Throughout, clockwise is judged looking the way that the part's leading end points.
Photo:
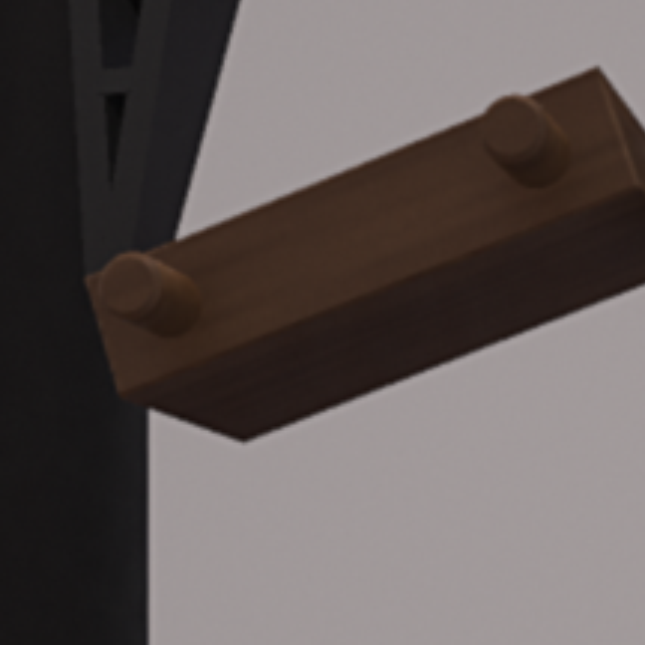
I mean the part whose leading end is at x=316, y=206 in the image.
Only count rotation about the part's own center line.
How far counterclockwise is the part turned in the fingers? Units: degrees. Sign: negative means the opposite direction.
-18
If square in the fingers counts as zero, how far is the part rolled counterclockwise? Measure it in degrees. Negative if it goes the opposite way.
-18
